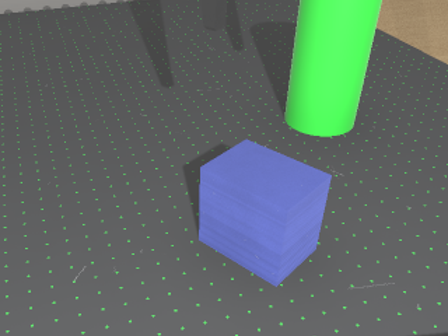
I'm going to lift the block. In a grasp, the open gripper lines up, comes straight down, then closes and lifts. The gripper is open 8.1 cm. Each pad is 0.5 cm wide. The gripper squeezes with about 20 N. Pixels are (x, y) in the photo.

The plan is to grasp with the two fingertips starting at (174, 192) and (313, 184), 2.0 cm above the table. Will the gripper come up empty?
Yes
